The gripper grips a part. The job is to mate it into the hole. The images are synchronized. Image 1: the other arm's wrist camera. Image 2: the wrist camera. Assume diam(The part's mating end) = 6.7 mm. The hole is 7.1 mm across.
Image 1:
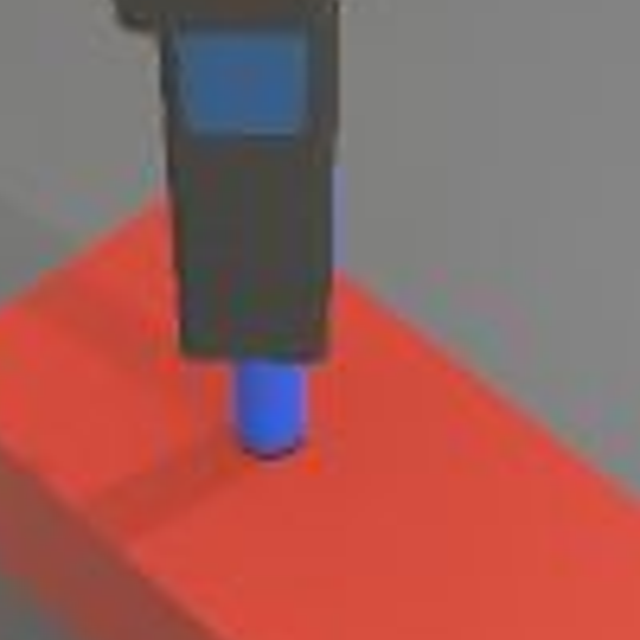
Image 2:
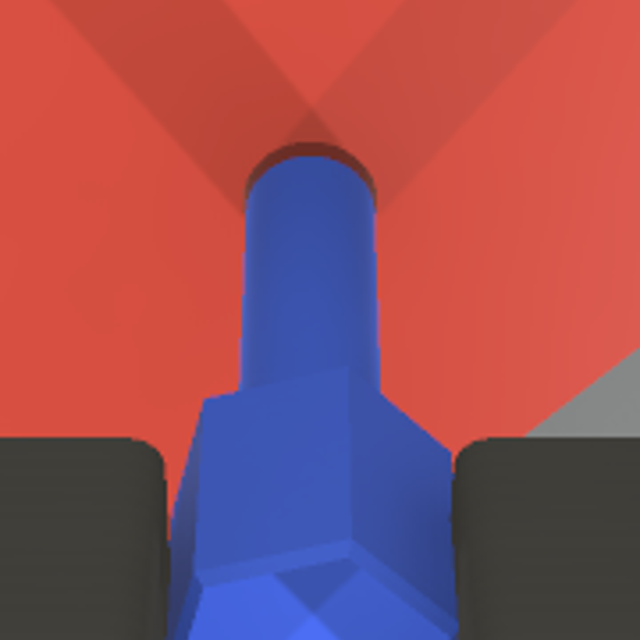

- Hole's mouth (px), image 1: (269, 431)
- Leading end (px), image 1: (269, 424)
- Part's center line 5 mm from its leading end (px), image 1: (268, 391)
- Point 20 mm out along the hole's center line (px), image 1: (264, 291)
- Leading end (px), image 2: (310, 213)
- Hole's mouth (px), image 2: (310, 201)
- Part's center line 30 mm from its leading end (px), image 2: (309, 582)
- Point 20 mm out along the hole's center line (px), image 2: (310, 427)
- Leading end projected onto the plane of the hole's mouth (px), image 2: (310, 202)
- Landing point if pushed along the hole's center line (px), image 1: (270, 431)
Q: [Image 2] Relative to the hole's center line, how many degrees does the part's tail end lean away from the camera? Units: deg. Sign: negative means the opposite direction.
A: 0
